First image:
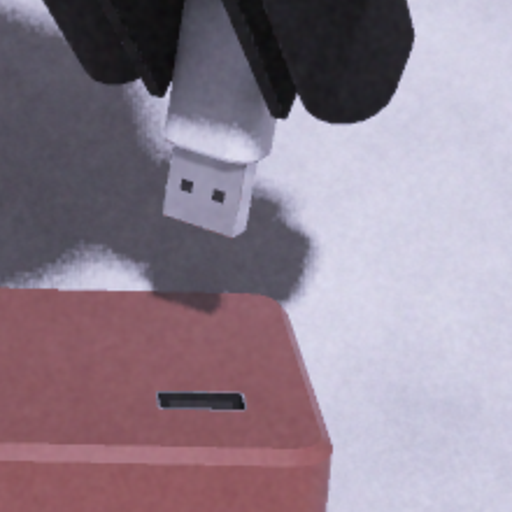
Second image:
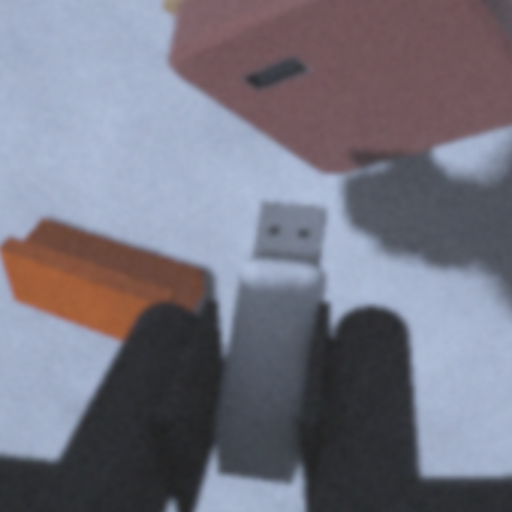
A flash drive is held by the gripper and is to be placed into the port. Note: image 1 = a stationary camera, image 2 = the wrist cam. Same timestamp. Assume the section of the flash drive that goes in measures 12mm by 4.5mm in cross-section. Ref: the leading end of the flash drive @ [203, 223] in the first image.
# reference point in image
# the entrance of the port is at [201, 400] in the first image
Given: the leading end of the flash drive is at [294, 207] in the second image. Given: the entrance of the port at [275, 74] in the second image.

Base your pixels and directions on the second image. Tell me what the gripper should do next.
Tilt the flash drive's rear end 5 deg right and 3 deg closer to the camera, pivoting on its tip. Turn it 32 deg counterclockwise, as seen from its rear end. Shift the flash drive 5.4 mm left and 5.8 mm closer to the camera. Then push it straight in.
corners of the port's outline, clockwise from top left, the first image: [158, 391], [241, 393], [245, 410], [159, 408]
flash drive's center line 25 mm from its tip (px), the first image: [231, 61]
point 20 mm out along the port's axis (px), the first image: [208, 277]
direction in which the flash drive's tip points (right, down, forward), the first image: [-0.14, 0.93, 0.35]
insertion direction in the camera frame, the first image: [-0.03, 0.94, 0.33]
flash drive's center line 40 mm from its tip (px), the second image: [262, 426]
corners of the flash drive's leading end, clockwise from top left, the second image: [260, 199], [326, 206], [327, 215], [264, 209]
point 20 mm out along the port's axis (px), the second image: [267, 165]
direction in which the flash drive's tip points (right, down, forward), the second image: [0.11, -0.93, 0.35]
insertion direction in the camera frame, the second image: [0.01, -0.92, 0.39]
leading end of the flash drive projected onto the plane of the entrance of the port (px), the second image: [301, 92]
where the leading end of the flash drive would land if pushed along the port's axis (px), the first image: [194, 377]
